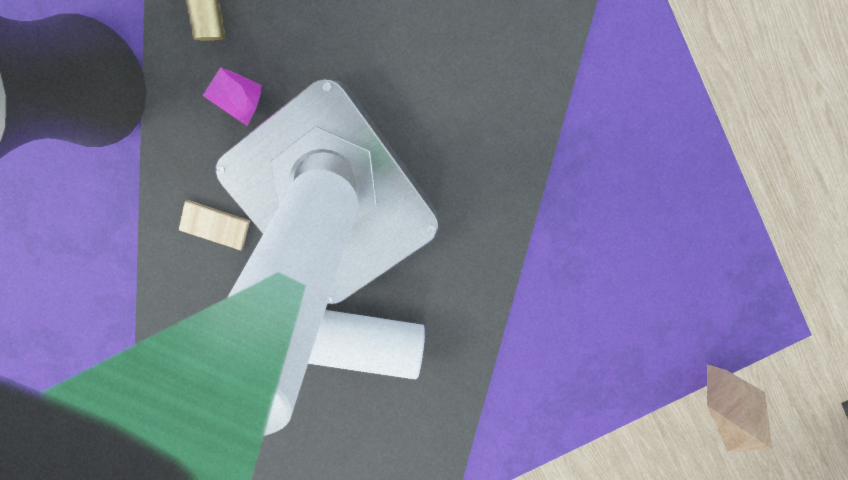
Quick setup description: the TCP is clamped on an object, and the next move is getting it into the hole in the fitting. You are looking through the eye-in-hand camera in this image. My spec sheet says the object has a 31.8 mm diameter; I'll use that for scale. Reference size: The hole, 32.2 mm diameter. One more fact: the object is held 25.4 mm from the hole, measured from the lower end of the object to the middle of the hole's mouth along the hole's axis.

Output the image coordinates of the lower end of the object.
(323, 200)

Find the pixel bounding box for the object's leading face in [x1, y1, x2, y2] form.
[289, 169, 358, 228]

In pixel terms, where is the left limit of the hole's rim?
(292, 184)

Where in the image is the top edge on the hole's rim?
(322, 153)

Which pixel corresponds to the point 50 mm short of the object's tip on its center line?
(293, 269)

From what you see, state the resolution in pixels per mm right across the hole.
2.0

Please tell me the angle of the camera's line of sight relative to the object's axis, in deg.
35°

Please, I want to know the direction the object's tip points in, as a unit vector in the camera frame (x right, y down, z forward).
[0.07, -0.59, 0.80]

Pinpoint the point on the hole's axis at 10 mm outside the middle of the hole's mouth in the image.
(320, 188)

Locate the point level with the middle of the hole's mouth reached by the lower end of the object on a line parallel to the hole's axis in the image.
(333, 189)

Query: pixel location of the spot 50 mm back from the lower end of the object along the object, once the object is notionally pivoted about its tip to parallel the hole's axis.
(297, 230)

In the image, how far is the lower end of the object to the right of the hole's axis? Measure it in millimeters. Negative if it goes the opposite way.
5

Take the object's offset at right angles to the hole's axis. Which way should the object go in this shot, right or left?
It should go left.

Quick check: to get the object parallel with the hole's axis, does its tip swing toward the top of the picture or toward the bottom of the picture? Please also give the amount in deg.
down, 19°

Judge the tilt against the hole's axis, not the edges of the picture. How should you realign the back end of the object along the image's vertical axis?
Tilt it up

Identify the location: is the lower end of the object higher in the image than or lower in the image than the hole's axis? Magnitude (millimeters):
lower, 2 mm

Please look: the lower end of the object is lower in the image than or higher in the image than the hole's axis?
lower

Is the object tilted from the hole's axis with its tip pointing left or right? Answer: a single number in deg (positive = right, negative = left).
4
